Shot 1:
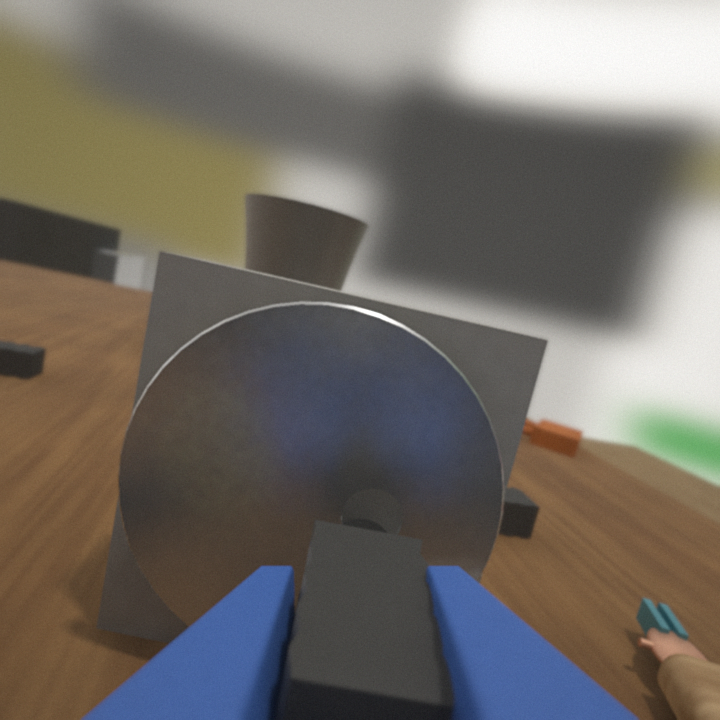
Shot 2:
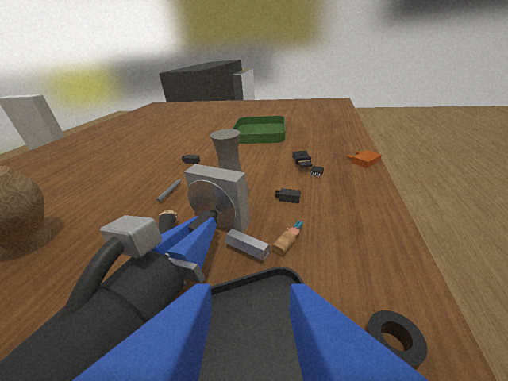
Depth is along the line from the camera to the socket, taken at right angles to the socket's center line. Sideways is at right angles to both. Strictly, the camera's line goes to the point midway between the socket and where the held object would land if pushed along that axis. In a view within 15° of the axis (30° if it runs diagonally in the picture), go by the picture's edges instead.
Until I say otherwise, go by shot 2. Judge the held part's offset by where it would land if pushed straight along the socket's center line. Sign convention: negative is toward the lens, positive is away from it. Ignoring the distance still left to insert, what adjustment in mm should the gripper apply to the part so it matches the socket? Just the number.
-2.7
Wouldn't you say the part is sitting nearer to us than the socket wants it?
No
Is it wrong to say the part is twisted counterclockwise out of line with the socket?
No
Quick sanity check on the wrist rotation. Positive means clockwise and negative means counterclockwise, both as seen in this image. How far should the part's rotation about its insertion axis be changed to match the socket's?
2°
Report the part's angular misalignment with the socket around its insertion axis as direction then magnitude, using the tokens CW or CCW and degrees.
CCW 2
